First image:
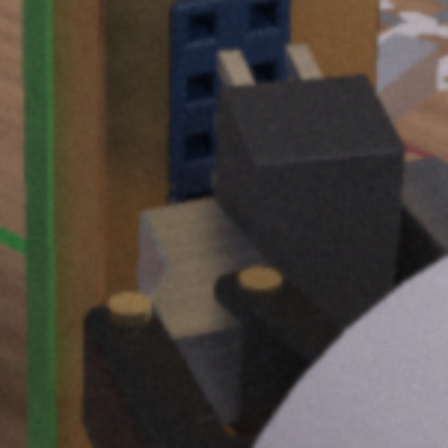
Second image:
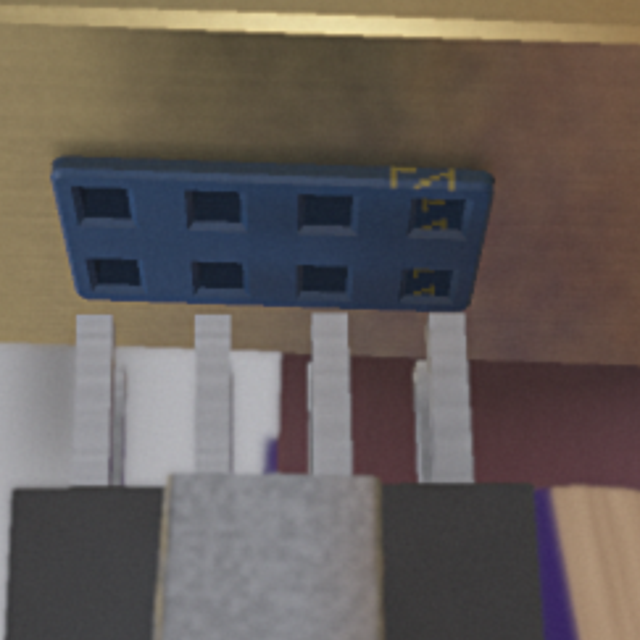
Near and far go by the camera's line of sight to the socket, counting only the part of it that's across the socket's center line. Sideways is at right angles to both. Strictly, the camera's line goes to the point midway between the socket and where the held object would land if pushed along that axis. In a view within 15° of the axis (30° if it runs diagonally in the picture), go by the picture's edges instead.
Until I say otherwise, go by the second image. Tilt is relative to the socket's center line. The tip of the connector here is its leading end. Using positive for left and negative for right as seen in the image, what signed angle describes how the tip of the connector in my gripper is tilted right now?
3°
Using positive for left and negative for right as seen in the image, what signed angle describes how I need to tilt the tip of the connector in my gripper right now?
-3°
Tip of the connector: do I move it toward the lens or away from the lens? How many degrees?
Away from the lens, 10°
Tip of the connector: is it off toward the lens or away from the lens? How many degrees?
Toward the lens, 10°
